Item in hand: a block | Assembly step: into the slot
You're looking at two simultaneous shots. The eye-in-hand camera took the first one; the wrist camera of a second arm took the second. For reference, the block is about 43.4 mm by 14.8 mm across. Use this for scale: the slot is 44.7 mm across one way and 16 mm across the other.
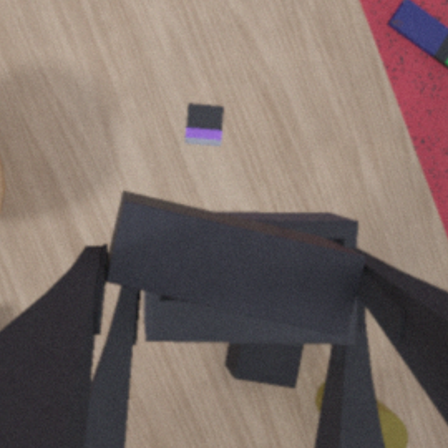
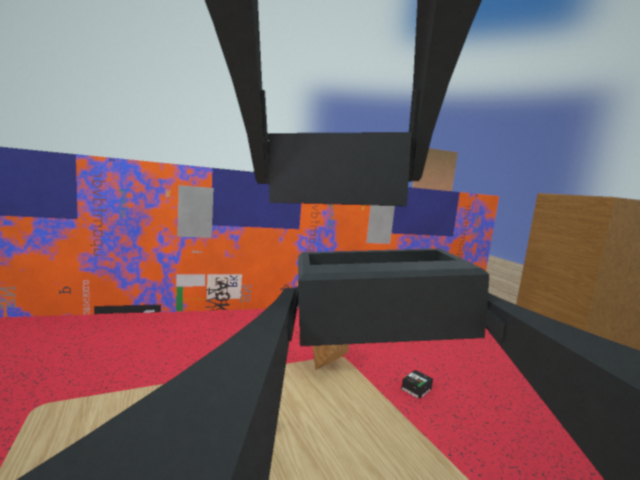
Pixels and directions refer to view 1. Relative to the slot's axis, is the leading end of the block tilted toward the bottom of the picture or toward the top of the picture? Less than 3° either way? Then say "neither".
neither
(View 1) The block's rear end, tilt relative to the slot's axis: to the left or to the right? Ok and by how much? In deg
Right, 2°
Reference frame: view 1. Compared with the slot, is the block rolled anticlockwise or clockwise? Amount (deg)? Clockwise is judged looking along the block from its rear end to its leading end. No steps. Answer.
Clockwise, 13°
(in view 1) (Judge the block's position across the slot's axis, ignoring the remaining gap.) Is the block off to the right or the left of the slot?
It's off to the left.
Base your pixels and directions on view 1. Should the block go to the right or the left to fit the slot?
It should go to the right.
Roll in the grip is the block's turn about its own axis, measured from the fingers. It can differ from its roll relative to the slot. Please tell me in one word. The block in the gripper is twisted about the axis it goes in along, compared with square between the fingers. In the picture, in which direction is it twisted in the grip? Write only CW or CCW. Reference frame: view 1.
CW
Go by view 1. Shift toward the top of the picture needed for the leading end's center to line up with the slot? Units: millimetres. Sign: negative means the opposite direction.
-8.6
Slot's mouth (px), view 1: (251, 270)
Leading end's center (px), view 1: (213, 246)
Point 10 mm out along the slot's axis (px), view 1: (261, 279)
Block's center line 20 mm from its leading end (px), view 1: (234, 267)
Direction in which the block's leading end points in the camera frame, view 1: [0.00, -0.04, 1.00]
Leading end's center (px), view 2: (338, 202)
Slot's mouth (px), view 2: (378, 256)
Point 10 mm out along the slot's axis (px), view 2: (379, 225)
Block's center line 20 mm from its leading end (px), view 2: (339, 141)
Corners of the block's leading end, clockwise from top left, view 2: (269, 202), (281, 200), (403, 203), (406, 206)
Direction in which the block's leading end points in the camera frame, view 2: [-0.01, 0.98, 0.18]
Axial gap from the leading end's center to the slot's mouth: 16.9 mm
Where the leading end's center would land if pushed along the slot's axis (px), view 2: (338, 252)
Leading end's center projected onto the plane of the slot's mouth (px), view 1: (203, 234)
